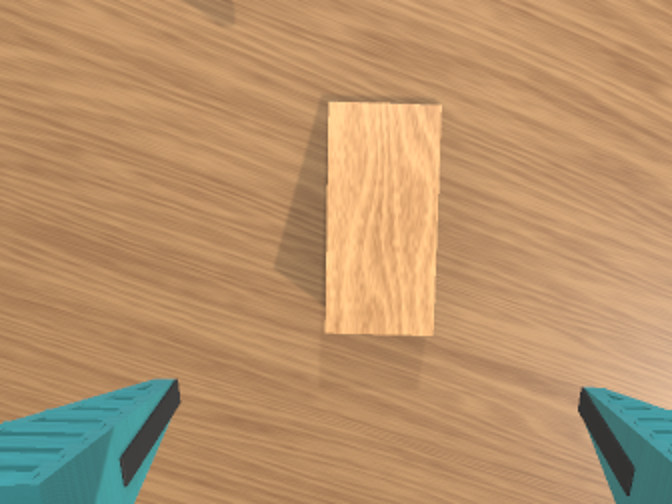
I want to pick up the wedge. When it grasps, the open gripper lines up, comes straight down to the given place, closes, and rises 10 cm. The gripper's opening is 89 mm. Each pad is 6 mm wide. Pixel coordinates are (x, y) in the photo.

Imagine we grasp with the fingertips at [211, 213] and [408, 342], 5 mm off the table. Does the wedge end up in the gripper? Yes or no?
No
